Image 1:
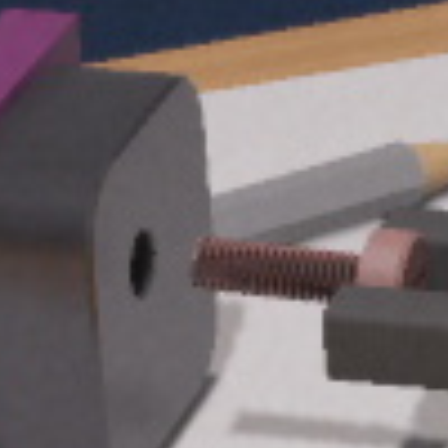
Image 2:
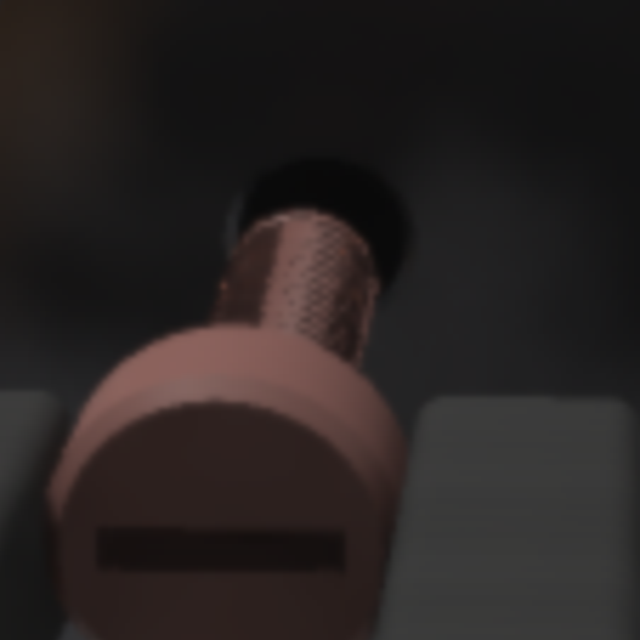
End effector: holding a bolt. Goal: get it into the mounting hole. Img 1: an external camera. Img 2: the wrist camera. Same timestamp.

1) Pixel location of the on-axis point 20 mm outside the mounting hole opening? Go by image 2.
(278, 375)
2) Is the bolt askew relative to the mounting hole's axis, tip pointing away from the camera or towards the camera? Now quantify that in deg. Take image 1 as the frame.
Towards, 1°
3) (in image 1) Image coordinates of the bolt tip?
(199, 262)
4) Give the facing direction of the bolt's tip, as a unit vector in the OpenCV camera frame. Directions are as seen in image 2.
[-0.01, -0.29, 0.96]
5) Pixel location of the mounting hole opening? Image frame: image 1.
(143, 262)
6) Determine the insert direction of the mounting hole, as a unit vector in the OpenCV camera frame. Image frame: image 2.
[-0.01, -0.27, 0.96]
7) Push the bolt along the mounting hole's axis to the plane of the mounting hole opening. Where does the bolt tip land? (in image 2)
(320, 227)
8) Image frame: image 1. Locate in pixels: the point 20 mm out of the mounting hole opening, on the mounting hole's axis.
(276, 275)
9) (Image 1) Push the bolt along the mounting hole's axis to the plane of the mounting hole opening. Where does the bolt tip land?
(142, 257)
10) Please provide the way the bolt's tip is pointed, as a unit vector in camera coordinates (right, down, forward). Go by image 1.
[-0.95, -0.12, 0.29]
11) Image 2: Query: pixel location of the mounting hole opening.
(320, 242)
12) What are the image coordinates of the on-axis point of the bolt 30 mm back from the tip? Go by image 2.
(226, 533)
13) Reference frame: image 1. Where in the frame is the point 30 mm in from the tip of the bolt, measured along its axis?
(403, 285)
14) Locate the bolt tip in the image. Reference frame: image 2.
(303, 279)
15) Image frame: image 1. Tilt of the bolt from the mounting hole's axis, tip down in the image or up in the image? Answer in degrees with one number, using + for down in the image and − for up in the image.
-1
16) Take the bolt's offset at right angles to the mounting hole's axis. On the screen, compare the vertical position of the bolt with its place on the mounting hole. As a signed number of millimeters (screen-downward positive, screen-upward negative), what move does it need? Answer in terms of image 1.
+0.7 mm
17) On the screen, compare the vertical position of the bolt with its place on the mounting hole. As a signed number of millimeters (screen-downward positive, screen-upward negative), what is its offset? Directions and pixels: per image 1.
-0.7 mm
